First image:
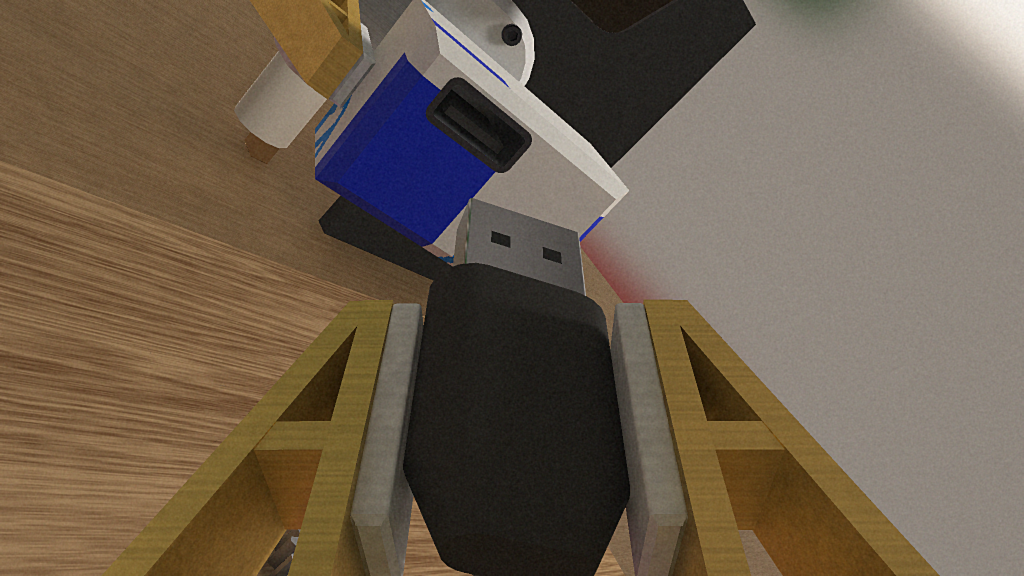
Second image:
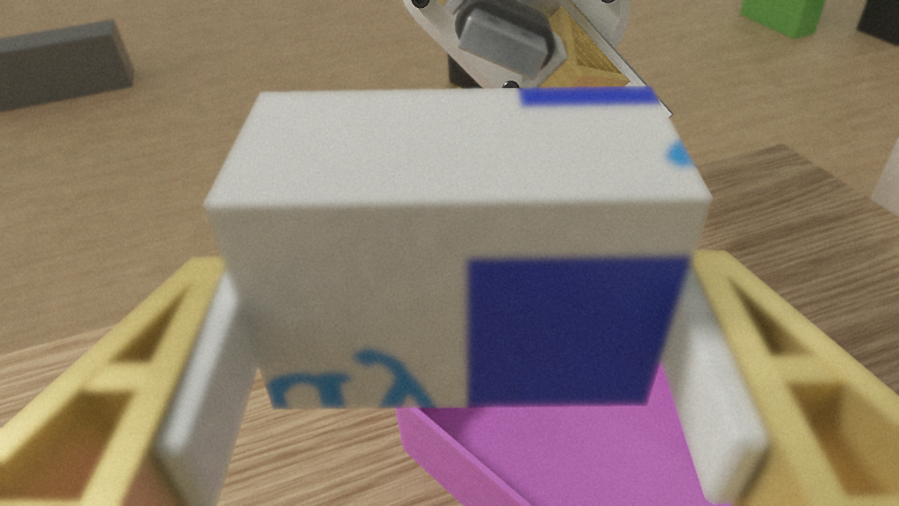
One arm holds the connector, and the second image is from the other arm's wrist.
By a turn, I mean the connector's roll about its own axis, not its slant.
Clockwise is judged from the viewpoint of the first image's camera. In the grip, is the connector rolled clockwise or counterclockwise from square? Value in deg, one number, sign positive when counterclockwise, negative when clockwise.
-21
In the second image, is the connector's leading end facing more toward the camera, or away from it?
Toward
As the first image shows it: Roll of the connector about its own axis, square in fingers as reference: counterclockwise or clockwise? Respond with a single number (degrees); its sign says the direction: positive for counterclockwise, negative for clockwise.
-21
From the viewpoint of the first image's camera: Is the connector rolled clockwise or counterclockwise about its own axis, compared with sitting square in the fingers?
Clockwise
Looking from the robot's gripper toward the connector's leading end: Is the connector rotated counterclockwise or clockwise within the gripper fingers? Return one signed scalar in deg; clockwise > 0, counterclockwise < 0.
+21
